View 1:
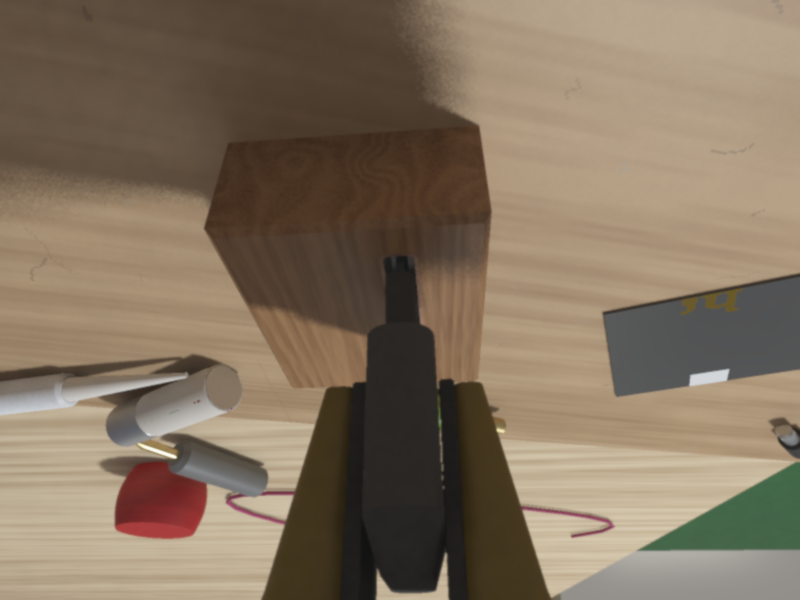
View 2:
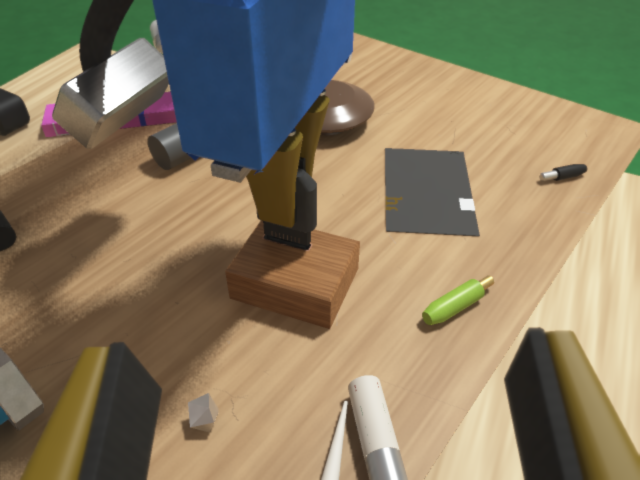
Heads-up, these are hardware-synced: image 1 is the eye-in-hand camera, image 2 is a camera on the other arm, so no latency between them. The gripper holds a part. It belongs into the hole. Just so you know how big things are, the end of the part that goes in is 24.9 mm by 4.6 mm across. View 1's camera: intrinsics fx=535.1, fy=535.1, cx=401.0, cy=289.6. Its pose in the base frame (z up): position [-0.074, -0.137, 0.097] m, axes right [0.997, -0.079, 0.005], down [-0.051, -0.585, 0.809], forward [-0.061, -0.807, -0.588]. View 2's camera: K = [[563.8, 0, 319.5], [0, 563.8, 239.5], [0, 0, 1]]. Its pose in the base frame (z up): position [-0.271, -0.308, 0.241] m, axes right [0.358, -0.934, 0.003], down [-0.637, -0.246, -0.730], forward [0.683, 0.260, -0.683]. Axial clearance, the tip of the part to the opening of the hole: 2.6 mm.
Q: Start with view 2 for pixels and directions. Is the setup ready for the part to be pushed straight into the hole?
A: Yes. It's lined up and straight, so push it straight in.
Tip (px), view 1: (405, 313)
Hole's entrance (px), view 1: (404, 300)
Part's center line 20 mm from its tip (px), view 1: (407, 420)
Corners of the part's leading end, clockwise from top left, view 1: (385, 271), (413, 270), (421, 347), (398, 348)
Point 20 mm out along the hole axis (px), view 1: (405, 404)
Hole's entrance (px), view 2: (287, 241)
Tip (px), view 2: (287, 237)
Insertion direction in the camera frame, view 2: [0.00, 0.73, 0.68]
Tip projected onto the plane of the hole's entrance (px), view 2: (287, 241)
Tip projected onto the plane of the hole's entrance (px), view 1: (404, 301)
